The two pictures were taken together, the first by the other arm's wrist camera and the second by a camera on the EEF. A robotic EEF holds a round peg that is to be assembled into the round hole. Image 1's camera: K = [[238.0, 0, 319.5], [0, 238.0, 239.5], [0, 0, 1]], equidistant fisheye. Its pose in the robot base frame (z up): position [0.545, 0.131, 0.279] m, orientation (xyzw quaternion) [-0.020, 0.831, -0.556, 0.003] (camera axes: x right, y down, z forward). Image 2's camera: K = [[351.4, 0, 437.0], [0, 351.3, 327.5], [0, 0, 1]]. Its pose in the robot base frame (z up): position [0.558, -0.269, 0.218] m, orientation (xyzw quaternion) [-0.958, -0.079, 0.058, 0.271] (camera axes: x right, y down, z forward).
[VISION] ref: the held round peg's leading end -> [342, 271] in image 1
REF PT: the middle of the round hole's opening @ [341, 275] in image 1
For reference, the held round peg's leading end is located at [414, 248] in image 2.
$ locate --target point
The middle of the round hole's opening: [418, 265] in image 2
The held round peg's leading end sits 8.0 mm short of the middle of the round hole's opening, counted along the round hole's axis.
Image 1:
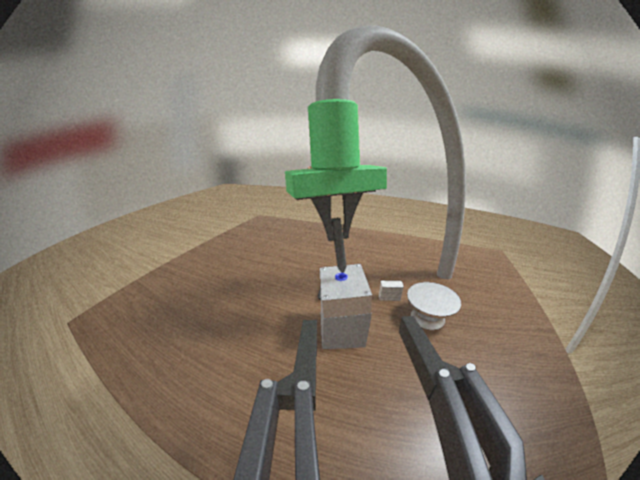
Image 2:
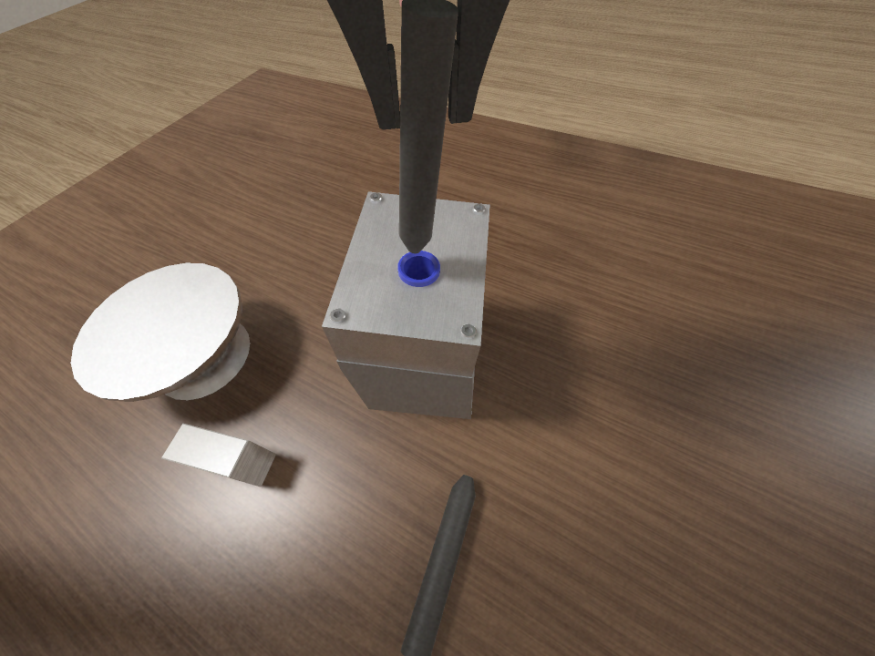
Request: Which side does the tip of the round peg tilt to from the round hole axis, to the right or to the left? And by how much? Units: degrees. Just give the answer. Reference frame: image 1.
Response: right, 4 degrees
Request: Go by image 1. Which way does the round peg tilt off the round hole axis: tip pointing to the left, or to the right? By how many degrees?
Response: right, 4 degrees
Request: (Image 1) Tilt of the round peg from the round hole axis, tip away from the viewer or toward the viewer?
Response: away
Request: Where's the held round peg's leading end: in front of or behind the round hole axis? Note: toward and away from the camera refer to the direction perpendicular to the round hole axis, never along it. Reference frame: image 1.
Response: in front
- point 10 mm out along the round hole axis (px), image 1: [340, 269]
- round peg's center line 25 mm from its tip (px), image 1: [340, 256]
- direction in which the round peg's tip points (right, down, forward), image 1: [0.15, 0.90, 0.40]
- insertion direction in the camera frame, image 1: [0.08, 0.92, 0.38]
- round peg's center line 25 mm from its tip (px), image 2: [417, 199]
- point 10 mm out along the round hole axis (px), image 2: [418, 249]
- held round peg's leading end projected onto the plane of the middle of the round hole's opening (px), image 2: [415, 260]
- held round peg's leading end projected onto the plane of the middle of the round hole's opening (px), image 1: [342, 276]
